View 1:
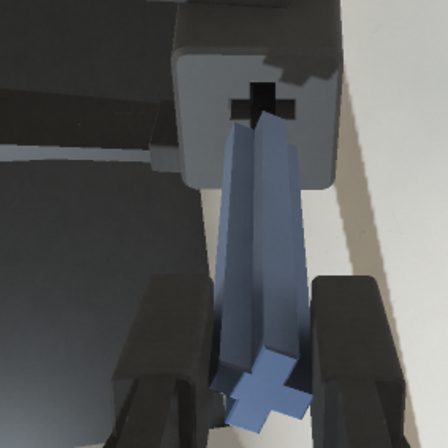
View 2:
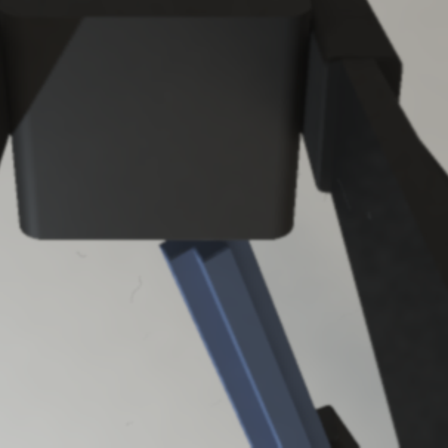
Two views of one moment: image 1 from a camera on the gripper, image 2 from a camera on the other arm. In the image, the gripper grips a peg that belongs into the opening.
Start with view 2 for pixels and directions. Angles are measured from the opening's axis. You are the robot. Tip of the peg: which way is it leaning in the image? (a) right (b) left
b
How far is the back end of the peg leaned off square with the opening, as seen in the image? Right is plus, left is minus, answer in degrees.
19°
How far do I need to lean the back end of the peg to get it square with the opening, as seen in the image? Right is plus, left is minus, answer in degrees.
-19°
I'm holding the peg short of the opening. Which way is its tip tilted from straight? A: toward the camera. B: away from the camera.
A
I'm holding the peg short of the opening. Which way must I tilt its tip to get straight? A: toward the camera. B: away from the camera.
B
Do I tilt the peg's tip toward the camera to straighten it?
No.
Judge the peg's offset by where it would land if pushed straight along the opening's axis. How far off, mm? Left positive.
-2 mm
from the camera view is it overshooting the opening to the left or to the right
to the right
